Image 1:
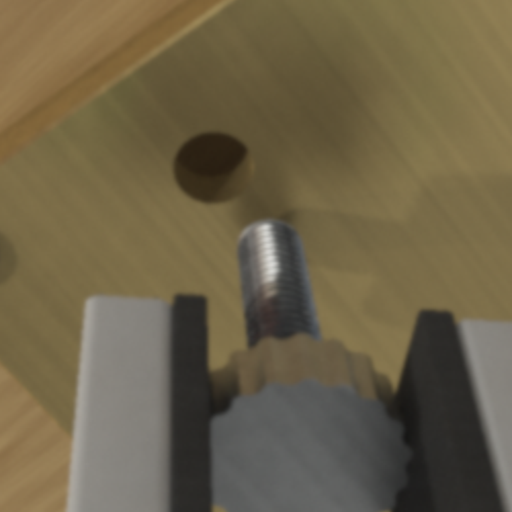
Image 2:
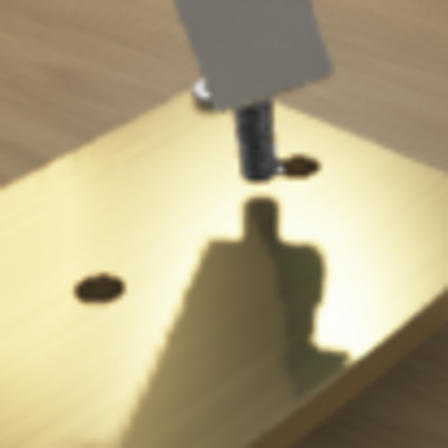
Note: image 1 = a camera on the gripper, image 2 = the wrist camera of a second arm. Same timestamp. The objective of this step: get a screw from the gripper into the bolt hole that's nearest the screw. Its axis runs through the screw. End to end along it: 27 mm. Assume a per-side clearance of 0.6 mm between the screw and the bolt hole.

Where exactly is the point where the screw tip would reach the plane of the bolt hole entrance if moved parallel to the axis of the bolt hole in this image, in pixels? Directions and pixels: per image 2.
(260, 191)

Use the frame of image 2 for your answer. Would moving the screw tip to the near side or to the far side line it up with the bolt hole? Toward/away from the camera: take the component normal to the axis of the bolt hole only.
far side

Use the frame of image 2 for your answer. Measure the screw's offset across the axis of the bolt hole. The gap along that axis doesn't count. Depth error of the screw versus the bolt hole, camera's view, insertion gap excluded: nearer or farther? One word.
nearer

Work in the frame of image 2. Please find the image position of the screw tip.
(259, 175)

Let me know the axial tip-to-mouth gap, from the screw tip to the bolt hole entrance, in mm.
2.8 mm

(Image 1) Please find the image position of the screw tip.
(269, 246)

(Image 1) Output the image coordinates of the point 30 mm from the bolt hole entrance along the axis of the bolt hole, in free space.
(233, 376)

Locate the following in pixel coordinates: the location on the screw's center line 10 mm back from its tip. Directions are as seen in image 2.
(253, 114)

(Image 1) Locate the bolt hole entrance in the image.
(213, 168)

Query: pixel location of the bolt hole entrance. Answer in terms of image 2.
(297, 167)

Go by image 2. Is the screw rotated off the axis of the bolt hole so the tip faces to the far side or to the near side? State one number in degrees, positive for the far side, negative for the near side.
0

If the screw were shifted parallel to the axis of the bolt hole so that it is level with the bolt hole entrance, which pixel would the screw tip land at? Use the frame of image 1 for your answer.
(266, 230)

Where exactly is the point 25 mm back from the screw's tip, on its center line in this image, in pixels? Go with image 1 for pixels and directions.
(300, 446)
